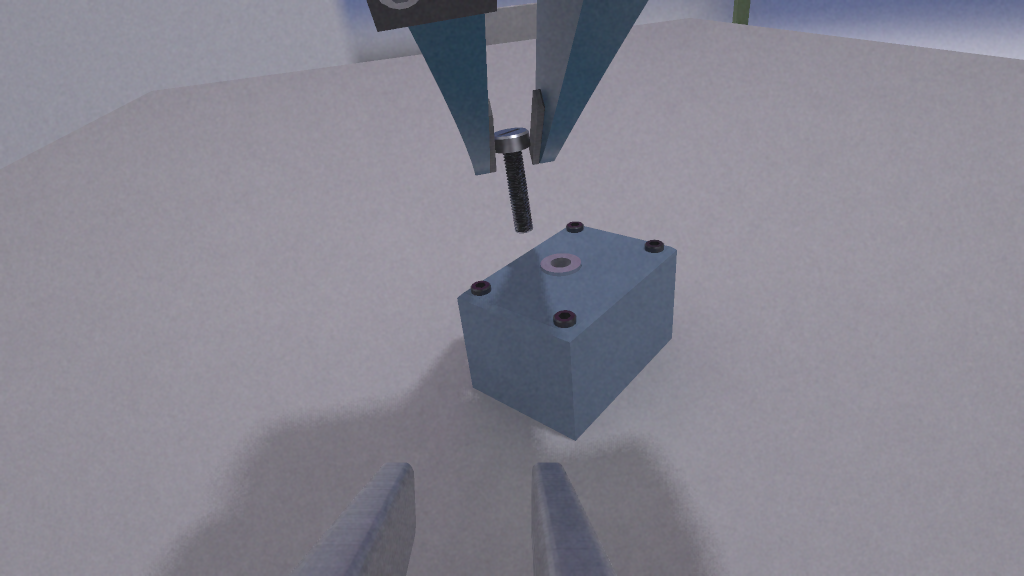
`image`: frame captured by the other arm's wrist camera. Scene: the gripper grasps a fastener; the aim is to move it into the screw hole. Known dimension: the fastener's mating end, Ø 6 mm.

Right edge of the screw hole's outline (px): (571,261)
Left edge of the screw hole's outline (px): (550,263)
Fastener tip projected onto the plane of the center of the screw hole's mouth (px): (527,262)
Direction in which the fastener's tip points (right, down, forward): [0.15, 0.88, 0.46]
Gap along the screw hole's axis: 11.9 mm

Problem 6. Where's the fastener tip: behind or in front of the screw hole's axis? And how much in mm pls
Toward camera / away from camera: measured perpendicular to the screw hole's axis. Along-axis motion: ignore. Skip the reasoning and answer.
Behind, 1.6 mm
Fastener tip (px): (524,229)

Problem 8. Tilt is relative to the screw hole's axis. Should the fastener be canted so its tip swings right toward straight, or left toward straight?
Left

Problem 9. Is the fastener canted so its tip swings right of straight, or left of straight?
Right

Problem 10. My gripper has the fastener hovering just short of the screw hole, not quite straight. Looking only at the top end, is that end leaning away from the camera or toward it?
Away from the camera.
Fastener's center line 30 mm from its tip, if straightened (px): (515,135)
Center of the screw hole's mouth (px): (560,262)
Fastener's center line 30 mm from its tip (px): (509,135)
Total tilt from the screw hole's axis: 4°
